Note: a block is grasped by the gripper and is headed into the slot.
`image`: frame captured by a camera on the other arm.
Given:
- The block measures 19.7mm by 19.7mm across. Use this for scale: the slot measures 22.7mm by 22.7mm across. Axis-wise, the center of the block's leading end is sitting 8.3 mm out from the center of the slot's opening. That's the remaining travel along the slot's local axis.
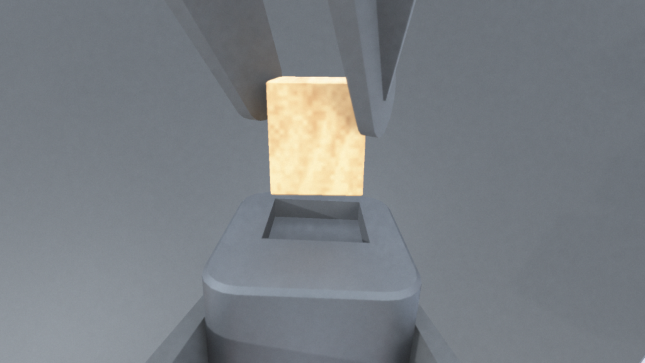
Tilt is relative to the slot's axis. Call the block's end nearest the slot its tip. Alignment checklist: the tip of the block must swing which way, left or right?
left
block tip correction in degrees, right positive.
-2.2
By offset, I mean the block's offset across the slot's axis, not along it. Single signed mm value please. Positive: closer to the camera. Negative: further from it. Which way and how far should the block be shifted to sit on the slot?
3.1
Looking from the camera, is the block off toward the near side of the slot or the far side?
Far side
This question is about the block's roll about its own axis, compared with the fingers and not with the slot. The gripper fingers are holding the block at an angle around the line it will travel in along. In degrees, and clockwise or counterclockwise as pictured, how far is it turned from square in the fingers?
23.1 degrees, counterclockwise
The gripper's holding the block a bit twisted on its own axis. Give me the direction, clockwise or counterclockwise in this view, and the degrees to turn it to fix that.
Clockwise, 23.1°
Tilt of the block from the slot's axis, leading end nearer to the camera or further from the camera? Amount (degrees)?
further, 0.2°
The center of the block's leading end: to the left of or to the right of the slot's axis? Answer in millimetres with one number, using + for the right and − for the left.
-0.1
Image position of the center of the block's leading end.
[317, 181]
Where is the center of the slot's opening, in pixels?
[316, 217]
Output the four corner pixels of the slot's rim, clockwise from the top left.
[275, 198], [359, 202], [370, 242], [261, 238]
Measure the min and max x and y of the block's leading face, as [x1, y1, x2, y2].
[270, 168, 362, 196]
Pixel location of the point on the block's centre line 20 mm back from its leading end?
[318, 96]
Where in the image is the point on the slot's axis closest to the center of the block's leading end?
[318, 185]
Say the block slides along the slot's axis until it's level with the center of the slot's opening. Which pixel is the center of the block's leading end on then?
[316, 212]
